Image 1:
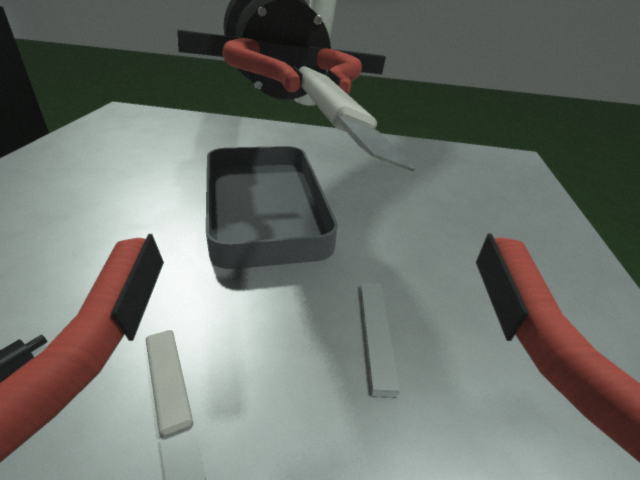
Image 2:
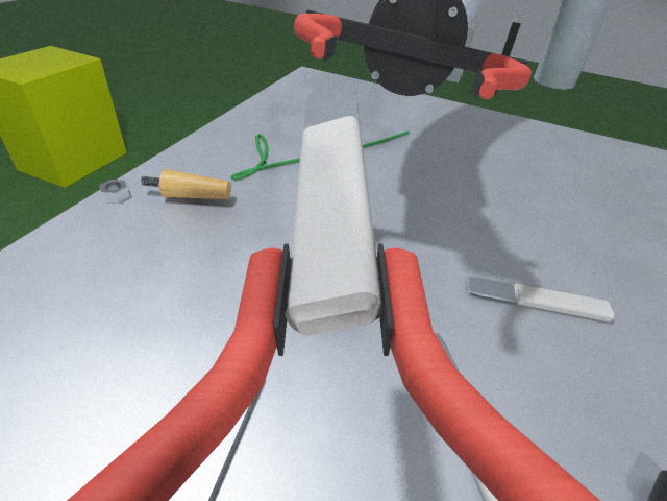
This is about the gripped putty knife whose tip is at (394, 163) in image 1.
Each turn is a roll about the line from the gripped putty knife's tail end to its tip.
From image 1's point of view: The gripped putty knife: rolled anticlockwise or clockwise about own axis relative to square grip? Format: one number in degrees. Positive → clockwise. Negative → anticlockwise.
16.3

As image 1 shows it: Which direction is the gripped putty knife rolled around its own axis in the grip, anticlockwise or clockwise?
clockwise

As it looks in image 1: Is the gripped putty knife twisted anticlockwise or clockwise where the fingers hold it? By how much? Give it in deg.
clockwise, 16.3°
